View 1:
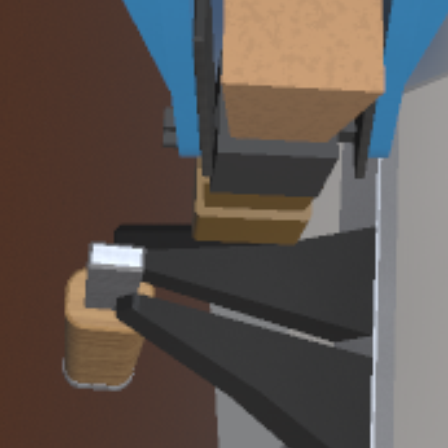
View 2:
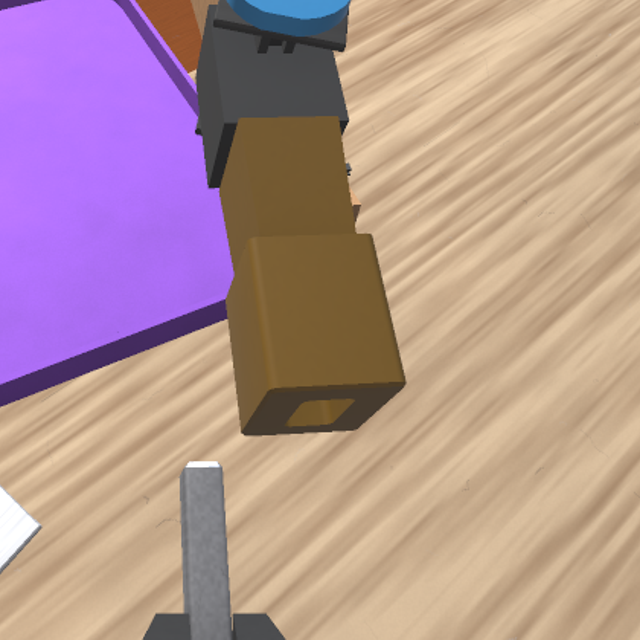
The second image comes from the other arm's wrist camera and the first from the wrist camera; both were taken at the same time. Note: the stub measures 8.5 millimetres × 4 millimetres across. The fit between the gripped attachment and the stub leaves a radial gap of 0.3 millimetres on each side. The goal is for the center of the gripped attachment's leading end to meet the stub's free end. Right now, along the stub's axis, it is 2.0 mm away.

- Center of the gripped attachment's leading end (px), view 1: (245, 205)
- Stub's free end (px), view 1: (117, 255)
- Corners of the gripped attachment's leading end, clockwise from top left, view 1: (194, 166), (298, 172), (298, 245), (191, 240)
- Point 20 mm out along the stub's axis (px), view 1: (123, 214)
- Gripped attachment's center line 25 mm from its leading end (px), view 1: (263, 151)
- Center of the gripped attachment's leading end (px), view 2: (318, 413)
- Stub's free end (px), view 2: (199, 466)
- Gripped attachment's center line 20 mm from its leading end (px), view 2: (284, 211)
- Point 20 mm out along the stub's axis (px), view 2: (191, 283)
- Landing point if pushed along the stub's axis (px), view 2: (320, 437)
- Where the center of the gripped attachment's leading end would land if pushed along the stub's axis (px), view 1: (243, 209)

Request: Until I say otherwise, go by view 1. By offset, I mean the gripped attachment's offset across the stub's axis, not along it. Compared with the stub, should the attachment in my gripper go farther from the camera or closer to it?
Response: It should go closer to the camera.

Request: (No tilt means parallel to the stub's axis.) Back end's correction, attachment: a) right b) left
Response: a

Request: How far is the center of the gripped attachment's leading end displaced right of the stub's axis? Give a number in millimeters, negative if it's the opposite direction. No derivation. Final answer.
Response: 16.0

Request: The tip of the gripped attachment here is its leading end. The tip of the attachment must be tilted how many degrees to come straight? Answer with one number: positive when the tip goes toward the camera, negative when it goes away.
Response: +3.3°

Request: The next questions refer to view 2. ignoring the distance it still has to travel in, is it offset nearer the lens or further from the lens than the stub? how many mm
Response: nearer the lens, 17.2 mm

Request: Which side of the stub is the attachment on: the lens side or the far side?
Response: the lens side
